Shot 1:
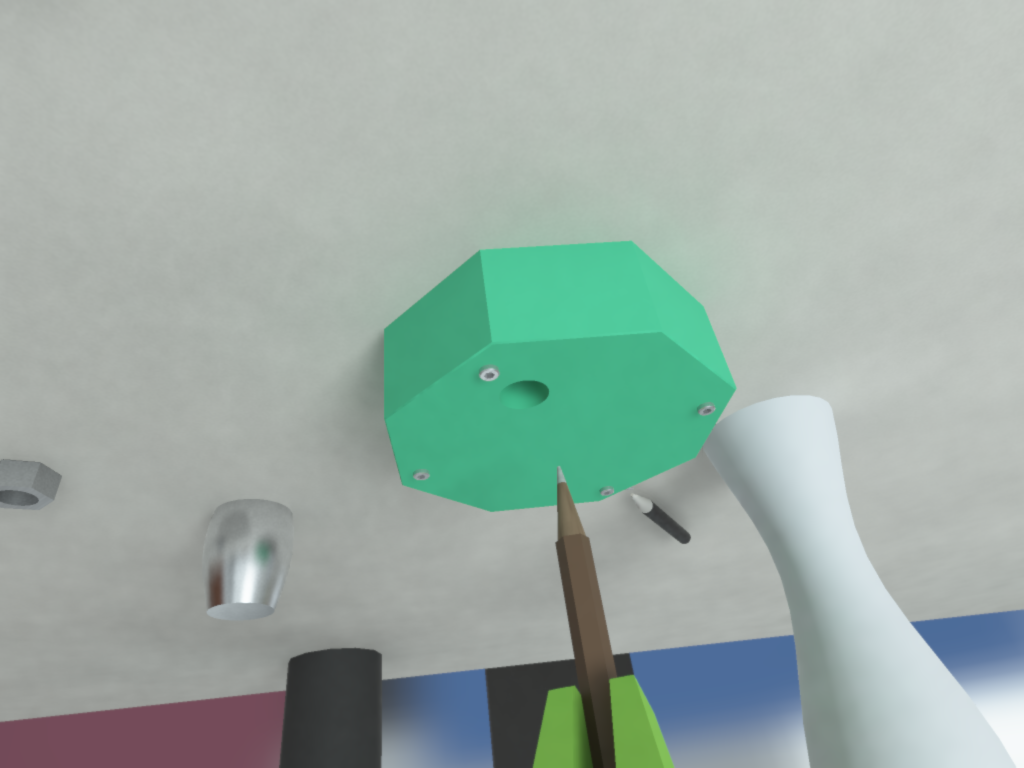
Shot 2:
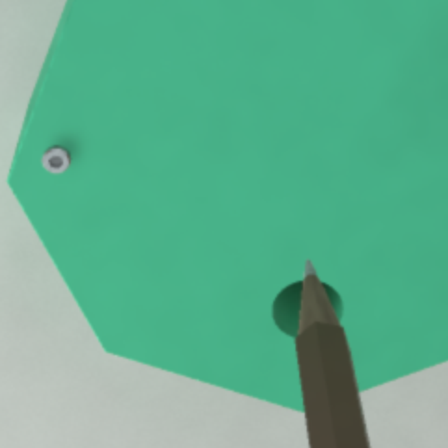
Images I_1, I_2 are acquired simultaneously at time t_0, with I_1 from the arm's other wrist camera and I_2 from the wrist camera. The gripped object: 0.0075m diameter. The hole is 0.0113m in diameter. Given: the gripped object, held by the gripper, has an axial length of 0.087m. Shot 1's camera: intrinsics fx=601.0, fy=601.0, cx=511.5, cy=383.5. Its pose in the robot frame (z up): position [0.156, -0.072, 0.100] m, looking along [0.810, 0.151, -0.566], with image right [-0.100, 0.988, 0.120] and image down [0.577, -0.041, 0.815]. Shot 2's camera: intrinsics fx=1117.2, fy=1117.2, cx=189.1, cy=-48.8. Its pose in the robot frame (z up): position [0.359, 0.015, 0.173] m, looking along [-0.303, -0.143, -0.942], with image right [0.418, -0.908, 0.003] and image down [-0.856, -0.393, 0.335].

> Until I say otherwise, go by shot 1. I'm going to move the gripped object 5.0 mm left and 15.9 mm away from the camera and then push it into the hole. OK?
No. That move goes the wrong way. Move the gripped object 5.0 mm left and 15.9 mm towards the camera. Then slide it straight in.
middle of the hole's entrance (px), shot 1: (524, 395)
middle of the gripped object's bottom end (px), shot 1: (558, 466)
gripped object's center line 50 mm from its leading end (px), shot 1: (602, 706)
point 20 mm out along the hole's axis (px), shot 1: (537, 476)
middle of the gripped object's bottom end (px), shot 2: (308, 261)
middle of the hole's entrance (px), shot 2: (307, 310)
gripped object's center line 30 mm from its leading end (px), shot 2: (334, 413)
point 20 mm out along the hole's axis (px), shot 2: (322, 400)
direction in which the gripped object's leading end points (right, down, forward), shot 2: [0.00, -0.34, 0.94]
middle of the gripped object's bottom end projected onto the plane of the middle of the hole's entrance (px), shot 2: (300, 218)
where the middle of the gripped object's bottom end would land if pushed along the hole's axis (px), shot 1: (551, 426)
